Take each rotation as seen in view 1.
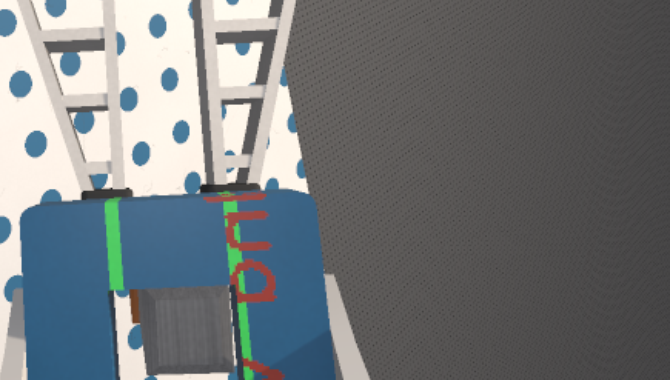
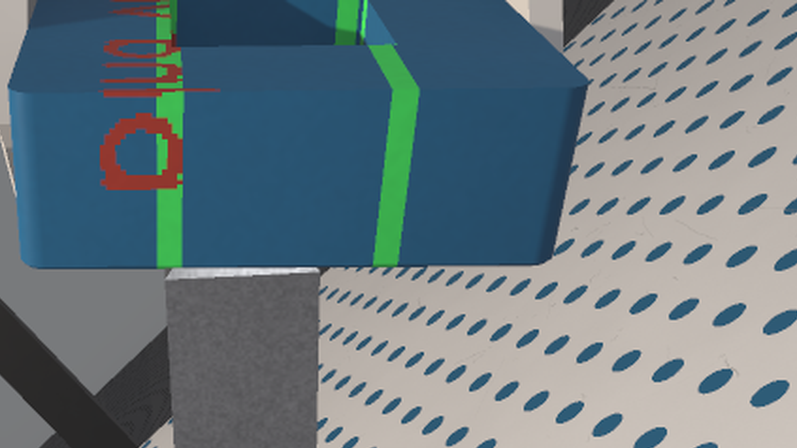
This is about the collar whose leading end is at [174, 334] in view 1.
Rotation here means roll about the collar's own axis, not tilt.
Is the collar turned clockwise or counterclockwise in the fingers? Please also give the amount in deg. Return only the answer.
0°
